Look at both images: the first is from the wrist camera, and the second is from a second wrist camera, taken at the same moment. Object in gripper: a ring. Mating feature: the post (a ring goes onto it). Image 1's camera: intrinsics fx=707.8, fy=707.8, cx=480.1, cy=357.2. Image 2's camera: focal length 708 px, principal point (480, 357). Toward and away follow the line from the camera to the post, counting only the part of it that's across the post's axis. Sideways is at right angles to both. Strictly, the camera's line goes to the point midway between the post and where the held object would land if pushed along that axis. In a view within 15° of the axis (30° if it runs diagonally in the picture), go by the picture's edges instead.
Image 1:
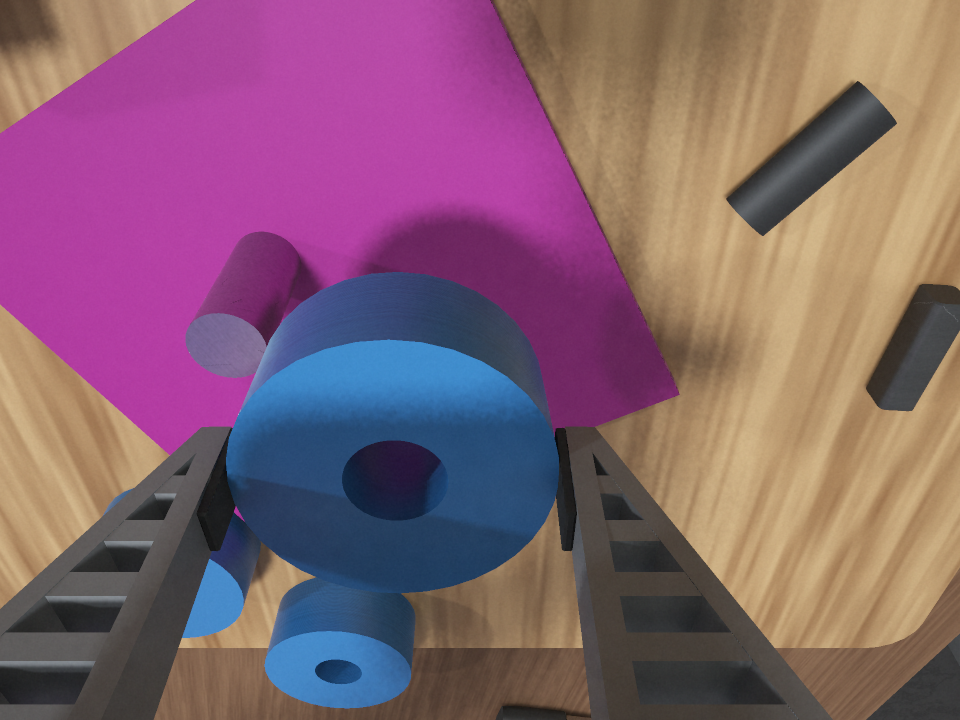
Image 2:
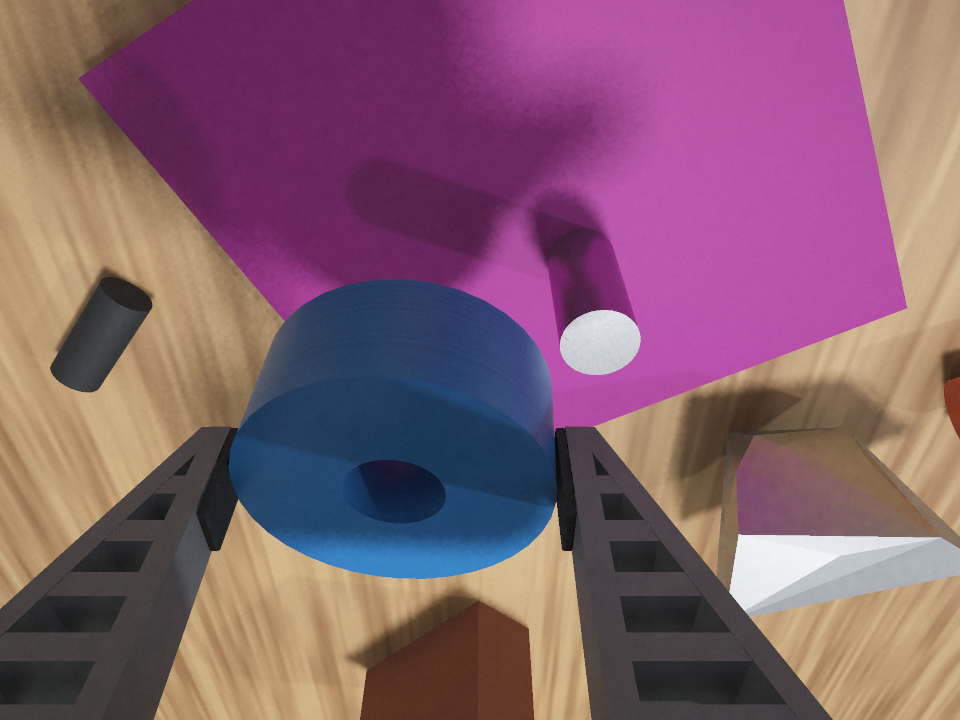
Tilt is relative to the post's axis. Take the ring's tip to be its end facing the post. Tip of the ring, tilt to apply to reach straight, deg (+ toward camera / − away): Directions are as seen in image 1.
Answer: 6°

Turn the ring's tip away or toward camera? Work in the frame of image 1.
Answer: toward

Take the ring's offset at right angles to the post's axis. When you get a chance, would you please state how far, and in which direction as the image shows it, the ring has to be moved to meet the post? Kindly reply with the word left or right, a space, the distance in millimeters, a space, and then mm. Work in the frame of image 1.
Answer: left 31.0 mm

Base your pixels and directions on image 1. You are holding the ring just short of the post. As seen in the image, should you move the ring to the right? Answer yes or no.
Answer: No

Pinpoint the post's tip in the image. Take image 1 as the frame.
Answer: (226, 346)

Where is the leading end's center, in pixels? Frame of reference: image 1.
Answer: (403, 399)

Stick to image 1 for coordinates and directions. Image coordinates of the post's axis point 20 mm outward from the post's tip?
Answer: (190, 421)

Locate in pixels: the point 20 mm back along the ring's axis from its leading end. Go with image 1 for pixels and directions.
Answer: (395, 481)

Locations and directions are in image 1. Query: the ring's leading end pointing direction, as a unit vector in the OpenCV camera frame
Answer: [-0.04, -0.53, 0.85]

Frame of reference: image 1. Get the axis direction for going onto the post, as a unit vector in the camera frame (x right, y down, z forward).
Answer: [0.00, -0.60, 0.80]

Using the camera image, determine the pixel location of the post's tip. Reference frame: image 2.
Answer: (600, 343)

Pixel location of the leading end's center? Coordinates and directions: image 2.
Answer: (409, 393)

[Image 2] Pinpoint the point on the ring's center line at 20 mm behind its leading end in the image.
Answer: (393, 492)

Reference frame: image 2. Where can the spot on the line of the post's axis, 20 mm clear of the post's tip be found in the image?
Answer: (617, 418)

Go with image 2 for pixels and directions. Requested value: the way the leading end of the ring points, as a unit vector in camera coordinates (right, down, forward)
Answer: [0.04, -0.67, 0.74]

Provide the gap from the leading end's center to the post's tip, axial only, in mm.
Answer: 14.3 mm

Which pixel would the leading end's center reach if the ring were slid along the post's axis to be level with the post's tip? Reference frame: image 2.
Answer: (416, 341)

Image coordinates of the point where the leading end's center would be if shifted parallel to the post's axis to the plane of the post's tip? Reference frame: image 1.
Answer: (409, 348)

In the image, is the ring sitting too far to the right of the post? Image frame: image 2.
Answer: No

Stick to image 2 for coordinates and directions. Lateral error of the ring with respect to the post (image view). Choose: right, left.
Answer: Left

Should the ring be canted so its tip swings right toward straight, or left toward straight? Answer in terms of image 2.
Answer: Left

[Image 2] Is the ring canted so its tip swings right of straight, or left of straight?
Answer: Right
